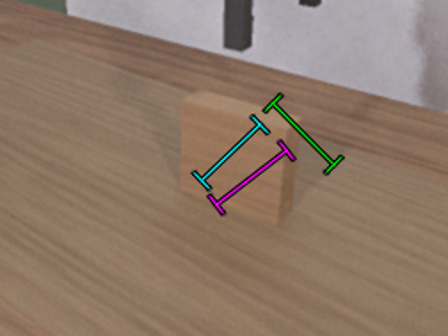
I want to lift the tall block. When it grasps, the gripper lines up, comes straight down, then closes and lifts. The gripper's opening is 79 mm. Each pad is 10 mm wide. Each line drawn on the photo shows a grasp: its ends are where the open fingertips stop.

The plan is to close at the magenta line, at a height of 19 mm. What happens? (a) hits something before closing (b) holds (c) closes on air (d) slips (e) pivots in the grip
b
